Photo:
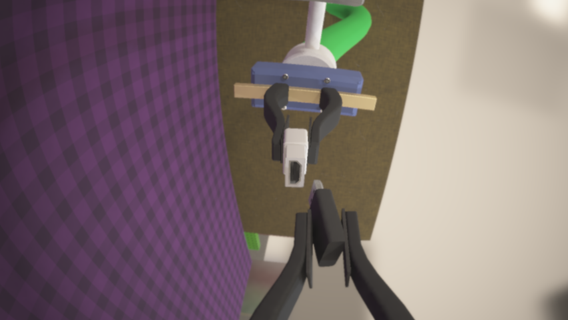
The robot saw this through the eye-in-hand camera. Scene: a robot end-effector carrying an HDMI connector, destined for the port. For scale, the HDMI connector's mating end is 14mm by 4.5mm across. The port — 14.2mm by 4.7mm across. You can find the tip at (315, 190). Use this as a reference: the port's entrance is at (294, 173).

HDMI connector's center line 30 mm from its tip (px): (327, 239)
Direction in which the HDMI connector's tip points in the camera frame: [-0.23, -0.61, 0.75]
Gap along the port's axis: 3.5 mm
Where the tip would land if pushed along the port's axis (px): (314, 185)

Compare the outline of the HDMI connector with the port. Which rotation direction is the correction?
Counterclockwise

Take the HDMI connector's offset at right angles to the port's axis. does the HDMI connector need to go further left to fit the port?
yes

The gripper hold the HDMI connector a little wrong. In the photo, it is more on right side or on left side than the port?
Right side

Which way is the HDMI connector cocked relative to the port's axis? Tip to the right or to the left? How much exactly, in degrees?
Left, 6°

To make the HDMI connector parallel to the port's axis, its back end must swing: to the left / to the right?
Left

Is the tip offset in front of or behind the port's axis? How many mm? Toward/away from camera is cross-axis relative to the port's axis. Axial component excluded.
Behind, 8.9 mm

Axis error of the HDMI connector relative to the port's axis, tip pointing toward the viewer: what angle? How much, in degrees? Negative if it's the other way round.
0
